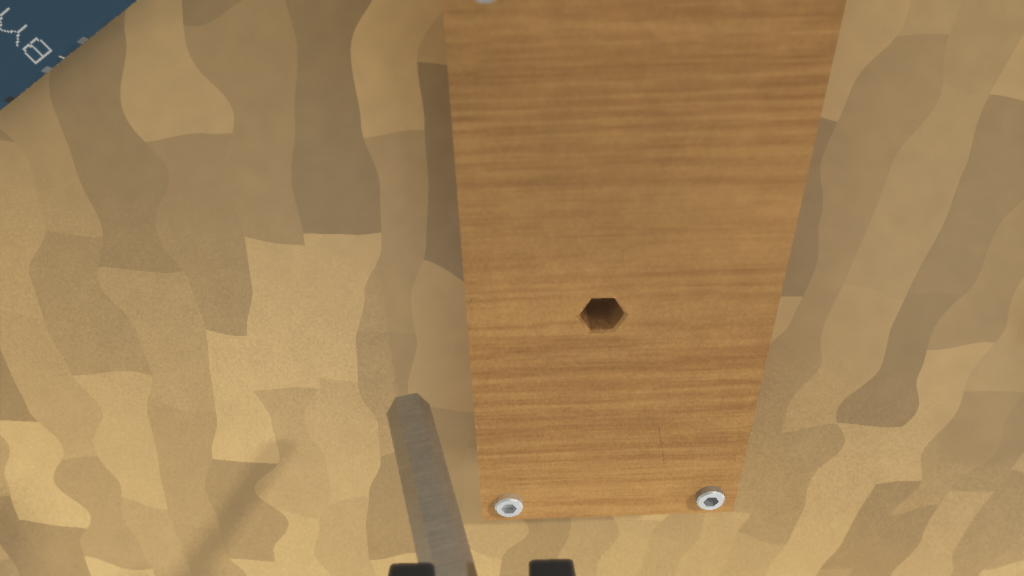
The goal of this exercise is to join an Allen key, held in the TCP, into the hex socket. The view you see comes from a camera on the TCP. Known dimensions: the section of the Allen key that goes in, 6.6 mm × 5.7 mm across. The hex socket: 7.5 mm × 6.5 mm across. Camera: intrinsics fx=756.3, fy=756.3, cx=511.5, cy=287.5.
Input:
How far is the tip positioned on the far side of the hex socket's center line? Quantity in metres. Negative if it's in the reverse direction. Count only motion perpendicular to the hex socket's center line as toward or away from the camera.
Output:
0.0056

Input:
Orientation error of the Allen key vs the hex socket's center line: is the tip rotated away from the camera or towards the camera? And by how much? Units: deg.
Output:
0.5° away

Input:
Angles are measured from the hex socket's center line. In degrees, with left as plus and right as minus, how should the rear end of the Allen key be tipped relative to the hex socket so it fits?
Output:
+14.7°

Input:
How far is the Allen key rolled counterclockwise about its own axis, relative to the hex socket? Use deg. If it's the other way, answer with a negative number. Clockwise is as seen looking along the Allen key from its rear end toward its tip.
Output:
0.0

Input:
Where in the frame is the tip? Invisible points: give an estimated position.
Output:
(407, 407)

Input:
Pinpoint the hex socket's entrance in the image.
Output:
(602, 315)

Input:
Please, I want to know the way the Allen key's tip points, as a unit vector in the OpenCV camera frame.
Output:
[-0.27, -0.55, 0.79]

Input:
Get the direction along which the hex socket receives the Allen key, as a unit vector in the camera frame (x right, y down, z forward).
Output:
[-0.02, -0.58, 0.81]

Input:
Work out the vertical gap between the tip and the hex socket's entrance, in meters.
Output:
0.0141

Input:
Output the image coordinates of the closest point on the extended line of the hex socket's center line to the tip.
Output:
(613, 373)

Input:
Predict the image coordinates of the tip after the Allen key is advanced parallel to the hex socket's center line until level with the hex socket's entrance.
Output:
(415, 347)
